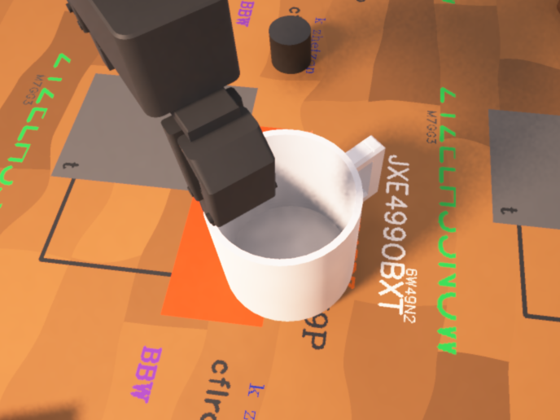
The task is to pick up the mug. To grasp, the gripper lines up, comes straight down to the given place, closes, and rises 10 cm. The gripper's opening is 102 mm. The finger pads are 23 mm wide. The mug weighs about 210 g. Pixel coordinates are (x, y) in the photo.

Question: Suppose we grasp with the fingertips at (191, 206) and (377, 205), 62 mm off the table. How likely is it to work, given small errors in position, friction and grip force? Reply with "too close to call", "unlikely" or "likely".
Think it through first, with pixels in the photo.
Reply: Way in: clear.
The fingers overlap it by 18 mm from their tips.
Width at the pads: 82 mm
Once gripped, the pads press on it head-on.
Weight: about 210 g
Center of mass: (294, 229), 4 mm horizontally from the middle of where it's gripped
The pads can hold that.
Answer: likely
